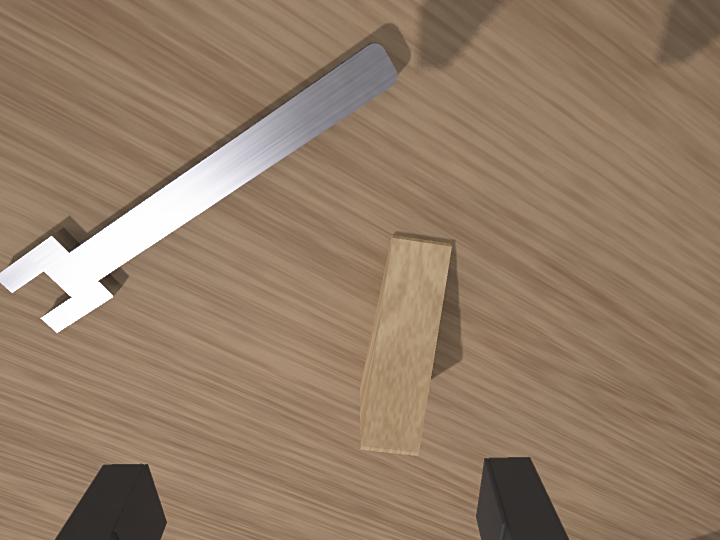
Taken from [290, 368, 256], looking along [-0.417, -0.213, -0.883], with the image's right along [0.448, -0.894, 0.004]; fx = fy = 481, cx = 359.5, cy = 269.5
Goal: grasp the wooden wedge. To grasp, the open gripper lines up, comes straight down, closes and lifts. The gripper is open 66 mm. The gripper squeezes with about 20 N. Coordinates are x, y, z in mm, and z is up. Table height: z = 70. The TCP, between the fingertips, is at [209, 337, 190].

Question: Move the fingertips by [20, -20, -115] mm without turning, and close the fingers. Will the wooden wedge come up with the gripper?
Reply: No.

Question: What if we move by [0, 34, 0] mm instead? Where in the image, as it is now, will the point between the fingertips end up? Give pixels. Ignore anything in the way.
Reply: [155, 438]

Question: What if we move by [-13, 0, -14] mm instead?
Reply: [300, 474]

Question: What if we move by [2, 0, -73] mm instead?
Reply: [336, 299]

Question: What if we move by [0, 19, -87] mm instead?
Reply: [287, 262]

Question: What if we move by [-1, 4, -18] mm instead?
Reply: [307, 423]
